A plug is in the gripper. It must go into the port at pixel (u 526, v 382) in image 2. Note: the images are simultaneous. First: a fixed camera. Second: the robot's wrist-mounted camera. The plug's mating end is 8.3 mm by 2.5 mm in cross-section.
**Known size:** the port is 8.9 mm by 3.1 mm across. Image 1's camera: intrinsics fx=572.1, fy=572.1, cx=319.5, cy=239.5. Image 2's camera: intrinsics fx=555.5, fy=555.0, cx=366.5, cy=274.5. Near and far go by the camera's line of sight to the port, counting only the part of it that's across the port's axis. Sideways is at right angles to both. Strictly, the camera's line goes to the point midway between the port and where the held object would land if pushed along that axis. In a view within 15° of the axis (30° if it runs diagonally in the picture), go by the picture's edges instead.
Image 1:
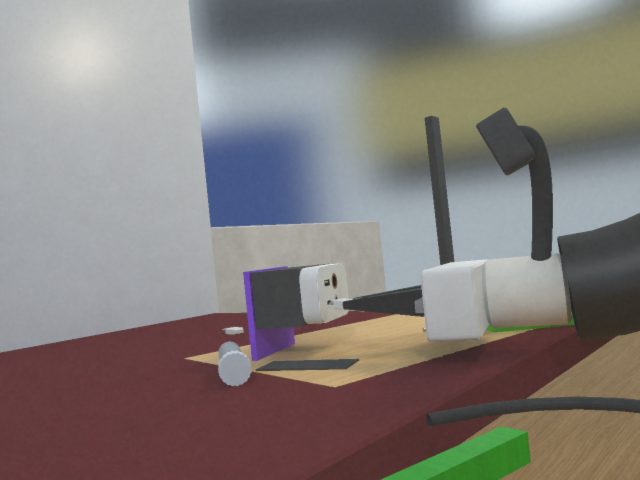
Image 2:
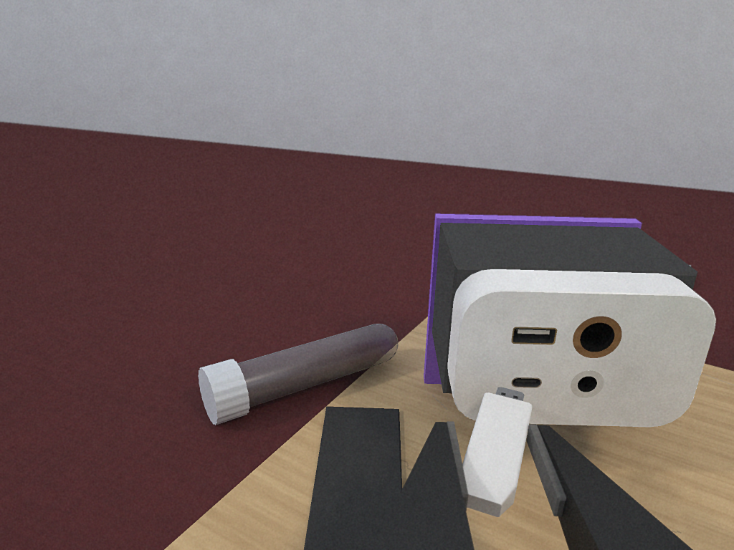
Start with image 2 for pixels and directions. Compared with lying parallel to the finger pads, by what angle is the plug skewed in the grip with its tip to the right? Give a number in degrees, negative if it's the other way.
20
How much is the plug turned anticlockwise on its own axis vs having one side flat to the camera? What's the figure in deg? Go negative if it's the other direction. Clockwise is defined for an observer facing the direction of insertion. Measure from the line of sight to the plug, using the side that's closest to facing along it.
3
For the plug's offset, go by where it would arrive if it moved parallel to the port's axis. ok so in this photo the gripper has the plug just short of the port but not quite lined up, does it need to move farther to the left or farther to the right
farther to the right
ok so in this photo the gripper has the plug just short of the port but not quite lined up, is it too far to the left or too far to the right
too far to the left
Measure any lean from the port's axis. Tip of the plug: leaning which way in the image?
Right
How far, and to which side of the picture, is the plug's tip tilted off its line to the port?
21° to the right
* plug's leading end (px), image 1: (332, 302)
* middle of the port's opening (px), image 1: (329, 302)
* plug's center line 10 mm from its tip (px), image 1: (341, 303)
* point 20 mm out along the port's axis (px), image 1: (350, 300)
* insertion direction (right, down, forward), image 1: [-0.93, 0.10, 0.36]
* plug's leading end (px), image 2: (510, 392)
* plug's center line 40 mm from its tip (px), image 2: (485, 490)
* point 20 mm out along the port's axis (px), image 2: (543, 423)
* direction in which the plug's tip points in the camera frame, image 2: [0.37, -0.45, 0.82]
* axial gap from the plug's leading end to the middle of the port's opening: 5.1 mm
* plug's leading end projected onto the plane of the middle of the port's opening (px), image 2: (507, 382)
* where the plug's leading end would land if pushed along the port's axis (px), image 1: (326, 303)
